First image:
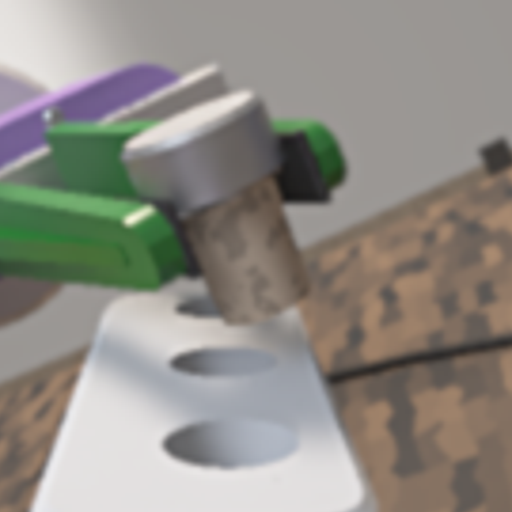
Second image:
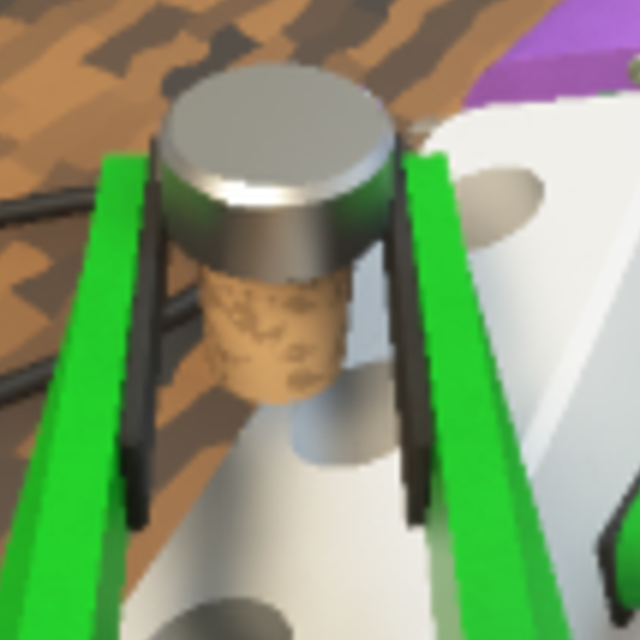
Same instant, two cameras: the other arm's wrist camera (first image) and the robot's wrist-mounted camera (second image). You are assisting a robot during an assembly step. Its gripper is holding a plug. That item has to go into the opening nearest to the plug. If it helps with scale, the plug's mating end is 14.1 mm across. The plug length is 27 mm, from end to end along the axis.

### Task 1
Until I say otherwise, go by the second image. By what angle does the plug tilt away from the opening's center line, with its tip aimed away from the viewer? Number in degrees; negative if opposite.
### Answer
12
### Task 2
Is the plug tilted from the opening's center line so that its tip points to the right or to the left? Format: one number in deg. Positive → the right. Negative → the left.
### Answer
-19
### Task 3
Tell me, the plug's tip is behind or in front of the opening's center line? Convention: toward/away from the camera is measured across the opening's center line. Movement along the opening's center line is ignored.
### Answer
behind
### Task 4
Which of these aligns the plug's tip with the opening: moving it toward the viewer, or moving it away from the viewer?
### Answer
toward
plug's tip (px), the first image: (267, 303)
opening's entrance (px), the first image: (223, 361)
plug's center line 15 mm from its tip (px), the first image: (224, 203)
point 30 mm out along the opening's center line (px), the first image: (220, 140)
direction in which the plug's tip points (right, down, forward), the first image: [0.39, 0.91, 0.17]
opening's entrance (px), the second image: (363, 412)
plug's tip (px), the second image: (276, 354)
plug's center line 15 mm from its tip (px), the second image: (276, 232)
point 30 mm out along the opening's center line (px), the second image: (241, 162)
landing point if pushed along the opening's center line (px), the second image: (306, 413)
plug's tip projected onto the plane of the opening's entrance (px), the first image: (267, 358)
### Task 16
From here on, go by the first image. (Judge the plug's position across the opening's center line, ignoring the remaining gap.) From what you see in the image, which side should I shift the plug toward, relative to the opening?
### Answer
The left
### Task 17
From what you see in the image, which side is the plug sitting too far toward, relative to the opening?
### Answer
The right
